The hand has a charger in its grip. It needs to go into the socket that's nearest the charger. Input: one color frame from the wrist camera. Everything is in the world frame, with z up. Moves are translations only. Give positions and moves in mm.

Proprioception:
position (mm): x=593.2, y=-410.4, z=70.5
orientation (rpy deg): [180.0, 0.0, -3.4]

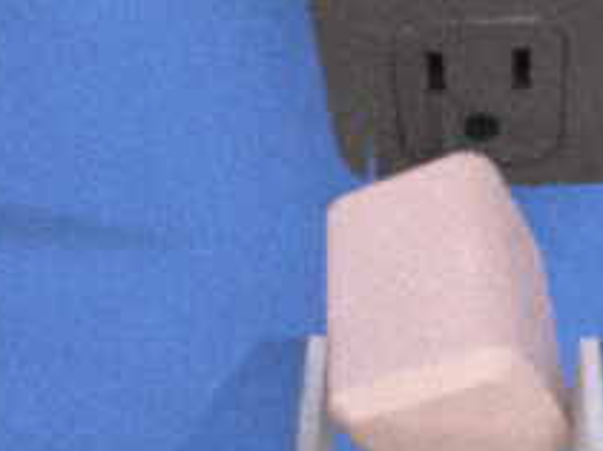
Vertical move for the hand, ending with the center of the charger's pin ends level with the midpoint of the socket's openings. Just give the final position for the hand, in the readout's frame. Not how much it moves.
x=593.2, y=-410.4, z=69.4
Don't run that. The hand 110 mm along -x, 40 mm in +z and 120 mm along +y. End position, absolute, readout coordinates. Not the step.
x=483.2, y=-290.4, z=110.5
